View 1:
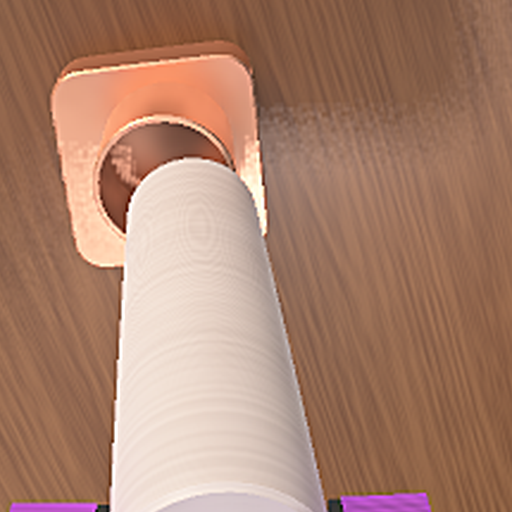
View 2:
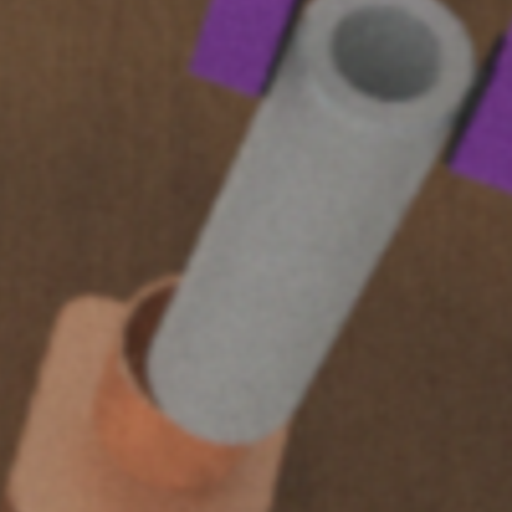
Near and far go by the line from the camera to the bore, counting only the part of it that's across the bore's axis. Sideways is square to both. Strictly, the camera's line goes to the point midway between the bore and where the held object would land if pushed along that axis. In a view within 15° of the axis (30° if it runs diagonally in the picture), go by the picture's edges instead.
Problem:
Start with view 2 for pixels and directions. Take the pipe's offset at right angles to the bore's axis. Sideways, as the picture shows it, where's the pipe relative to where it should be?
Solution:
Too far right
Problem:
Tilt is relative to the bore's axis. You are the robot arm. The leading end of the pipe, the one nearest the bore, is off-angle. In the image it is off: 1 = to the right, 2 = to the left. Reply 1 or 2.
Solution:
2
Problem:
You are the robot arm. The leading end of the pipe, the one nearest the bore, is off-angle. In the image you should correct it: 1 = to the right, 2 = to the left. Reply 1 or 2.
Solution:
1
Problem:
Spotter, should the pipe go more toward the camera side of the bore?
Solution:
No
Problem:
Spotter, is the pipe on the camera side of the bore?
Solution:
Yes
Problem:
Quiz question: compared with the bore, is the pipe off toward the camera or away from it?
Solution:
Toward it
